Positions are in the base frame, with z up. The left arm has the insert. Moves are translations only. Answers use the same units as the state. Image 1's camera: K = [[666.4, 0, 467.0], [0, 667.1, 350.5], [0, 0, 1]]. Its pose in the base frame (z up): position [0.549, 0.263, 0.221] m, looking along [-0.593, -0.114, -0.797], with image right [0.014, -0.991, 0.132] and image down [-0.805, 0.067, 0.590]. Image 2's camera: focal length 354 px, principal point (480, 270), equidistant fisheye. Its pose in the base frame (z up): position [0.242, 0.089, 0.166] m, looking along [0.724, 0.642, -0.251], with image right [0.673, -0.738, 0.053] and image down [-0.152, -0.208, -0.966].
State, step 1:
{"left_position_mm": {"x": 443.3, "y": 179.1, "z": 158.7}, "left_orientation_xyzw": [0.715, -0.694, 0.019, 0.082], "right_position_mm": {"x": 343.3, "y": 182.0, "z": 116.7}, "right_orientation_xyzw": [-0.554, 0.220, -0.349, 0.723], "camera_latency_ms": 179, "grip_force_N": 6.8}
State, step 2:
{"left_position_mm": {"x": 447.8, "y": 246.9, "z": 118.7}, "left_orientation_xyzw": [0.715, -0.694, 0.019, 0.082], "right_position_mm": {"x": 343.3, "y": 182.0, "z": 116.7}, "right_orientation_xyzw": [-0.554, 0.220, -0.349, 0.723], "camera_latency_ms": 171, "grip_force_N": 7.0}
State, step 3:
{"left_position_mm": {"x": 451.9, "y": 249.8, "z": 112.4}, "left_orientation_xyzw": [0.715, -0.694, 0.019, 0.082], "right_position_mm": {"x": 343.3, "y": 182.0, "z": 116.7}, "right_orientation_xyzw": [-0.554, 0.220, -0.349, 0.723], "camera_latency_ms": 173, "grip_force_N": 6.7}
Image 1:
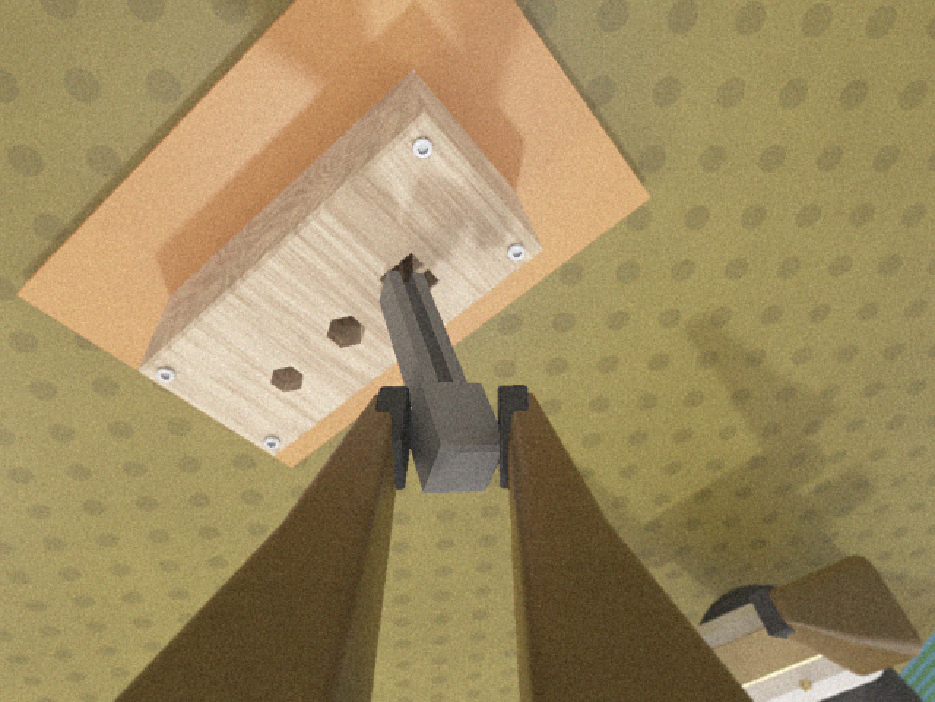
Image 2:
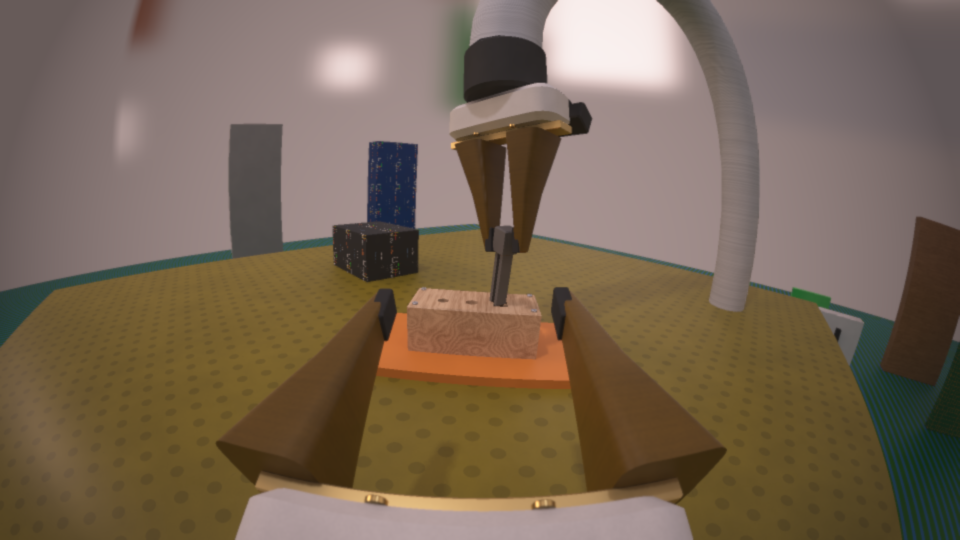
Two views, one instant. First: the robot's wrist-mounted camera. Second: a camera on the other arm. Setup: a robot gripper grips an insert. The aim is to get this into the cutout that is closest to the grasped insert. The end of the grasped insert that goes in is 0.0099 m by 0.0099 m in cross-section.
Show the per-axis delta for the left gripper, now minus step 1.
{"x": 8.6, "y": 70.7, "z": -46.3}

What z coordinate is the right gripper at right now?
116.7 mm

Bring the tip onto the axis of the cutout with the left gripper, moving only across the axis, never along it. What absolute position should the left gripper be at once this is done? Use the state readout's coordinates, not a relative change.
{"x": 452.9, "y": 247.4, "z": 112.4}

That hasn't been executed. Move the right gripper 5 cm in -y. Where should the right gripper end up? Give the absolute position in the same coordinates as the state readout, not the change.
{"x": 343.3, "y": 132.0, "z": 116.7}
